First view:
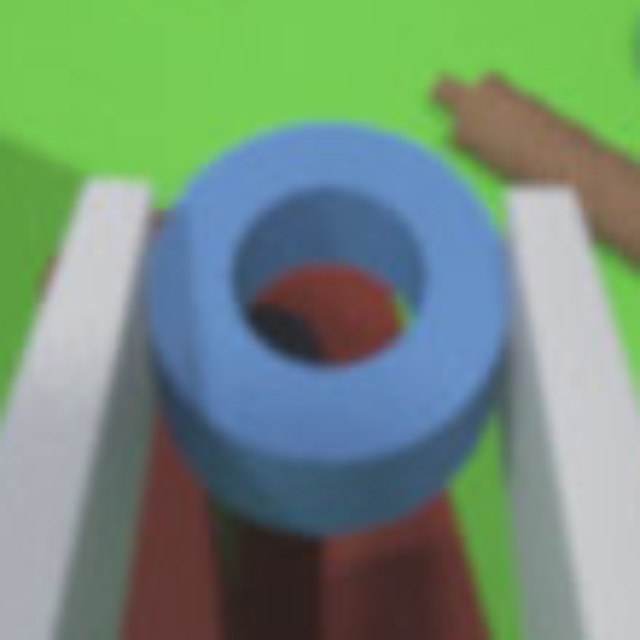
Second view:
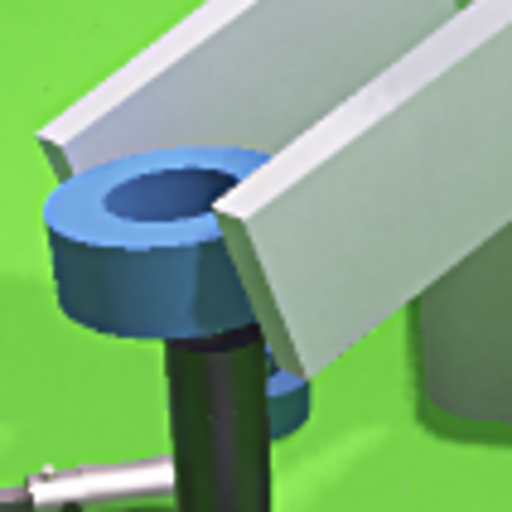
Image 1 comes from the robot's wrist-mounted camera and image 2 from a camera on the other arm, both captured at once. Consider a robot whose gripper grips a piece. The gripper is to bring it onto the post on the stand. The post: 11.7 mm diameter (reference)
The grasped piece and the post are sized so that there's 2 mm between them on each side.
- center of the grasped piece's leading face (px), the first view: [327, 349]
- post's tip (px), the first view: [260, 369]
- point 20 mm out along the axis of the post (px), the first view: [255, 241]
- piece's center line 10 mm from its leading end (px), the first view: [328, 279]
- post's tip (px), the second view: [213, 331]
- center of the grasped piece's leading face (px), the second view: [183, 283]
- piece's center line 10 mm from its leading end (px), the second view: [173, 202]
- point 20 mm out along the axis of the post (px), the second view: [203, 161]
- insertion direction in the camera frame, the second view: [0.07, 0.87, 0.48]
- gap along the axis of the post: 4.1 mm
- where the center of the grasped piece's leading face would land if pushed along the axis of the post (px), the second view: [185, 316]
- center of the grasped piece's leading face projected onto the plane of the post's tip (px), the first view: [327, 372]
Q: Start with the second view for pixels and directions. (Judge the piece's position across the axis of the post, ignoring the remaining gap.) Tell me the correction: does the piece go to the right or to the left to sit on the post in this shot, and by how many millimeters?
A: To the right, 3.1 millimeters
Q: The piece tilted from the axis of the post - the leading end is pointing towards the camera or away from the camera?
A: away
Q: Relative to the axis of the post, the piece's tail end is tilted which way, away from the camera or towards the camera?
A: towards
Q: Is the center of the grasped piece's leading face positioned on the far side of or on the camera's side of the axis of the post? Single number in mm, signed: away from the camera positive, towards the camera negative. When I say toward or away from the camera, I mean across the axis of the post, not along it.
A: +4.8
